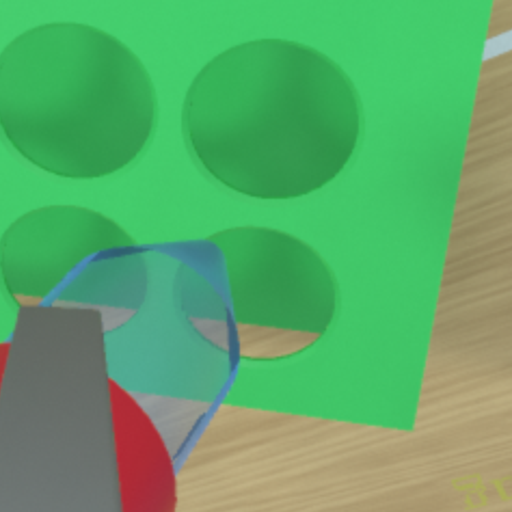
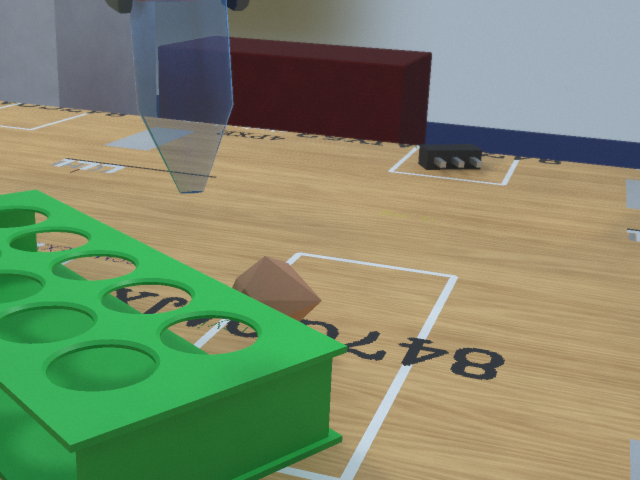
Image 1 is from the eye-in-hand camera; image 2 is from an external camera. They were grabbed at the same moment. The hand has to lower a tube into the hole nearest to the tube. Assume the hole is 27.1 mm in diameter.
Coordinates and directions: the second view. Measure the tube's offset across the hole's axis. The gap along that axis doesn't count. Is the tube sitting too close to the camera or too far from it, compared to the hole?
Too far
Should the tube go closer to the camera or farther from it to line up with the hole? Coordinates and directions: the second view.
Closer
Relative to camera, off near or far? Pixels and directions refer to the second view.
Far
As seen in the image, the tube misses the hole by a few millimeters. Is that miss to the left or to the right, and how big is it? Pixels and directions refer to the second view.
To the left, 4.6 mm
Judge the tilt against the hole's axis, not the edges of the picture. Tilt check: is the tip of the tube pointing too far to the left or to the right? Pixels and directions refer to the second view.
right
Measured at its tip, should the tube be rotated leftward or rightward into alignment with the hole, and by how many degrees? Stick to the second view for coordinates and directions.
Leftward, 3.8°
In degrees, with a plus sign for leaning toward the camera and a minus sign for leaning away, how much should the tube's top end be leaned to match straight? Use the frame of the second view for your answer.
+10.2°
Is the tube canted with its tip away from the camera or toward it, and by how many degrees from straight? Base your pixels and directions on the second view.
Tip toward the camera, 10.2°
